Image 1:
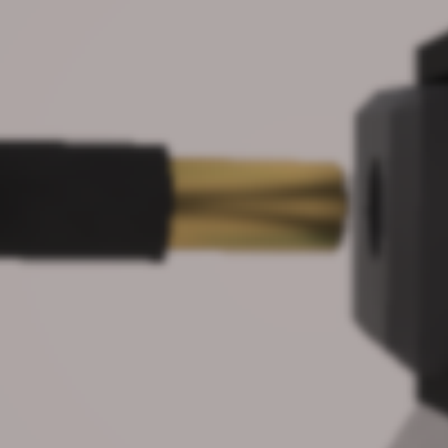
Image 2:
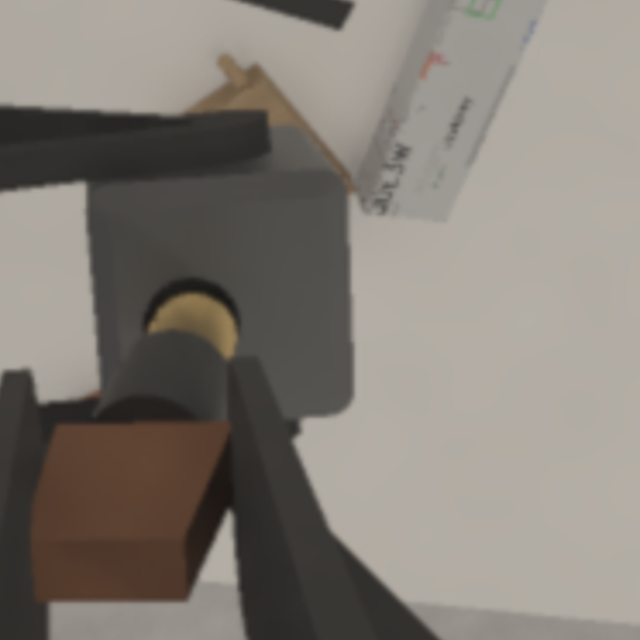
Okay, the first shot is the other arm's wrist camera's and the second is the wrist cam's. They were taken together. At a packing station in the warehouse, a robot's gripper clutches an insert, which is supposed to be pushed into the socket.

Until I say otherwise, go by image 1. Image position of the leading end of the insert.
(335, 207)
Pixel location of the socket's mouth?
(374, 209)
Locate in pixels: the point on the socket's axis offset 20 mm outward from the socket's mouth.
(163, 207)
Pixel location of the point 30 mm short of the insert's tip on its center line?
(18, 199)
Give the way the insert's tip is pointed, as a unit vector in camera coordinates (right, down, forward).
[0.96, 0.02, 0.28]
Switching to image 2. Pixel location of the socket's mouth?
(191, 325)
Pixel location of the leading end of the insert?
(193, 335)
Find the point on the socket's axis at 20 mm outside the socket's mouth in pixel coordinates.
(202, 378)
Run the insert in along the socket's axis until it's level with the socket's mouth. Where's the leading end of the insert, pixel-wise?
(192, 326)
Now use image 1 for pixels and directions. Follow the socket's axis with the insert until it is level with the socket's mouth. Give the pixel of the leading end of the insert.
(374, 208)
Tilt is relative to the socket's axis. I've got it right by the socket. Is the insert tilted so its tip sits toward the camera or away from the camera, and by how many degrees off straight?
Tip away from the camera, 9°
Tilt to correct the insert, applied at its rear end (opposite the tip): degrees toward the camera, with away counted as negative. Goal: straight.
-9°
